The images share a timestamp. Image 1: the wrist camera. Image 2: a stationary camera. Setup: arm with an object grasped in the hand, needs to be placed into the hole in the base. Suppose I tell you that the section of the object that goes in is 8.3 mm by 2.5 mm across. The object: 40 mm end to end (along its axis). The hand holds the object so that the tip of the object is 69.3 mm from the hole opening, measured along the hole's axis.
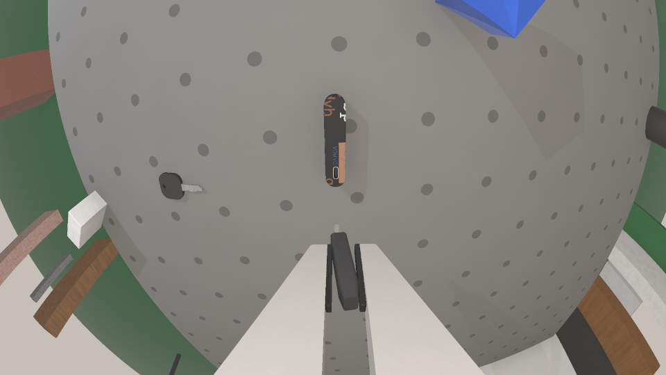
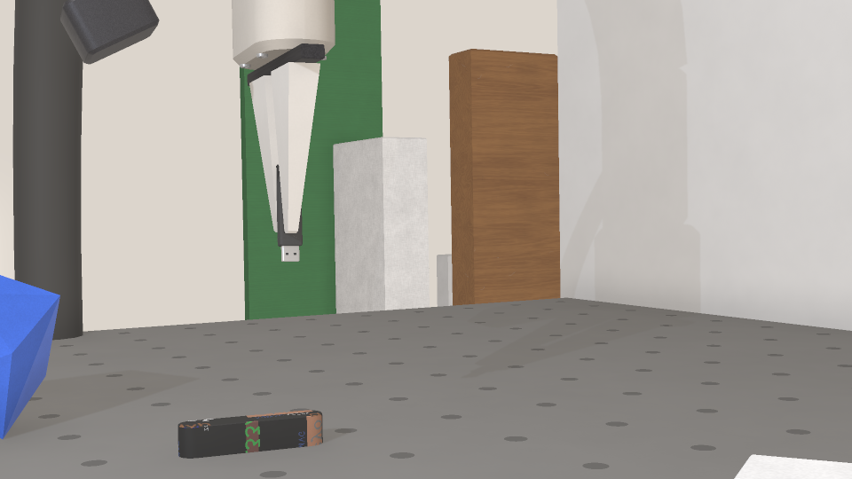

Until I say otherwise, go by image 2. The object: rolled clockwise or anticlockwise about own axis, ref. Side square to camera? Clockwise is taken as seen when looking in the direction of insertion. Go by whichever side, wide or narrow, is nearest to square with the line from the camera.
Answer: Anticlockwise
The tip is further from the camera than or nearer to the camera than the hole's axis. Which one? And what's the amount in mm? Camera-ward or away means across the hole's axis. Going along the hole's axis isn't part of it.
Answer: 0 mm
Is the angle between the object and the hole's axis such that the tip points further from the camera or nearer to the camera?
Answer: Nearer
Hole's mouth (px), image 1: (335, 173)
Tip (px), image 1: (336, 231)
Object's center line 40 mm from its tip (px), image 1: (350, 303)
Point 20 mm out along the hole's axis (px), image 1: (335, 185)
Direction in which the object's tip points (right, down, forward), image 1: [-0.11, -0.48, 0.87]
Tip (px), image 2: (290, 261)
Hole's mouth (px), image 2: (297, 413)
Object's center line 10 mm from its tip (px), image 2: (289, 239)
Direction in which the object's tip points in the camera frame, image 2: [0.03, 1.00, -0.09]
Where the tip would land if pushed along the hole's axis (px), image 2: (293, 414)
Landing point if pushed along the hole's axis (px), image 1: (335, 170)
